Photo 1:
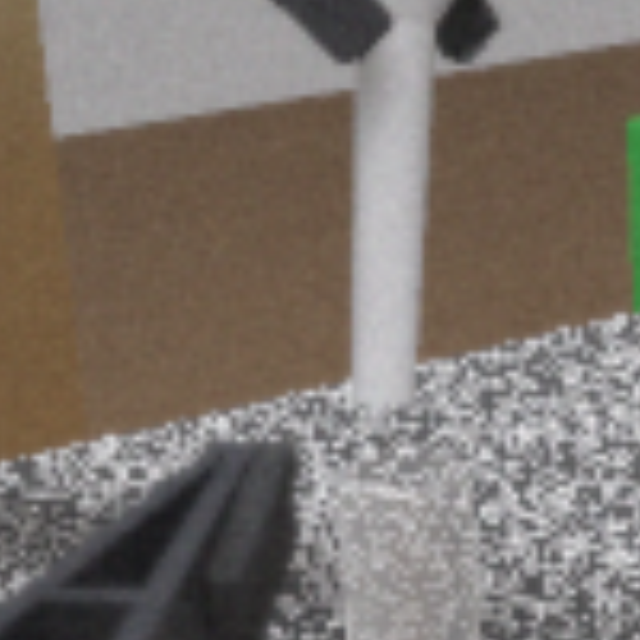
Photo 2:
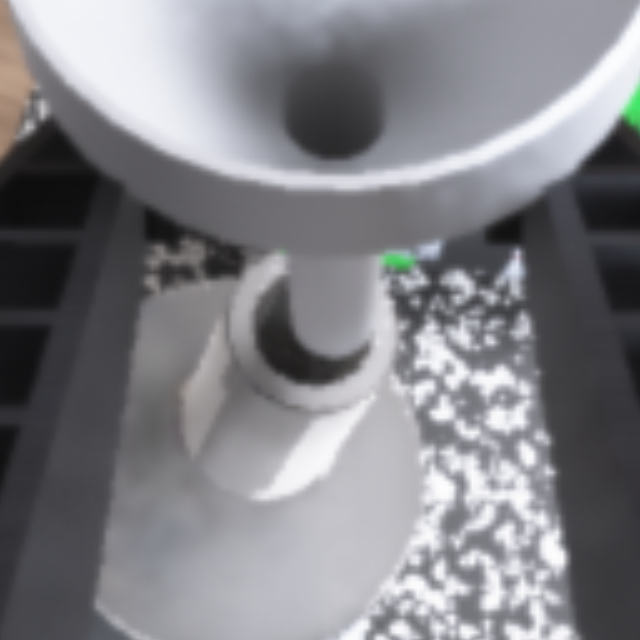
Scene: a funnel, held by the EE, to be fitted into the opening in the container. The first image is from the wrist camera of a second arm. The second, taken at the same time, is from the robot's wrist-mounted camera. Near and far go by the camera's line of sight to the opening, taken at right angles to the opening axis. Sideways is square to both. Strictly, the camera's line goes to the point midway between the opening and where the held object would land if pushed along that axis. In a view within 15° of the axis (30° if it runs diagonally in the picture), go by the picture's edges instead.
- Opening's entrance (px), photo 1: (402, 471)
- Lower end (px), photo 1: (382, 401)
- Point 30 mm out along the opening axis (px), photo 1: (385, 219)
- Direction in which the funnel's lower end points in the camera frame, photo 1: [-0.05, 0.98, 0.19]
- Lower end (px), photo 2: (333, 316)
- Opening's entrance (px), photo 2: (313, 326)
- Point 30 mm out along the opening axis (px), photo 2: (381, 206)
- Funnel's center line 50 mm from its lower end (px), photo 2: (334, 68)
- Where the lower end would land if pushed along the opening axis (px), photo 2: (316, 346)
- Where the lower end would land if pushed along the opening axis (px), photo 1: (387, 470)

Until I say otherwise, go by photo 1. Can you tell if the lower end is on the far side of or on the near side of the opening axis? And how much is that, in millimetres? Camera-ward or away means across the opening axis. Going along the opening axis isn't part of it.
Far side, 0.7 mm

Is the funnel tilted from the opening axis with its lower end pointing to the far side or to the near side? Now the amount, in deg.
Near side, 9°

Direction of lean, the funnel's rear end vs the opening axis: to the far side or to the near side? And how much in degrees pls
Far side, 9°

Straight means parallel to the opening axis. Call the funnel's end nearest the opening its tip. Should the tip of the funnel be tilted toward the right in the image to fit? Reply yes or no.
yes
